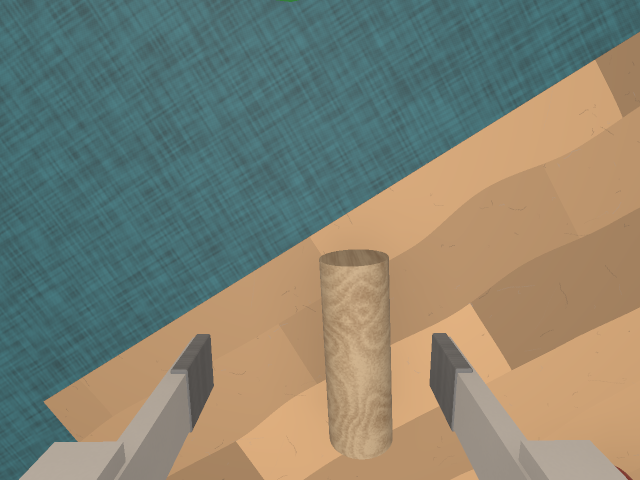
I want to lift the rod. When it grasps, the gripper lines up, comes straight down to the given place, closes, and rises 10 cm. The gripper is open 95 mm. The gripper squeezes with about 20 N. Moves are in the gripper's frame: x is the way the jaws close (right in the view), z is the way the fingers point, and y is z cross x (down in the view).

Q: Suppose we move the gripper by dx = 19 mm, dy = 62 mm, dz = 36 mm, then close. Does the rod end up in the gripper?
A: Yes

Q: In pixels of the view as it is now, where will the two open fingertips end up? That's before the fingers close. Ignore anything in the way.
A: (271, 430) and (441, 429)
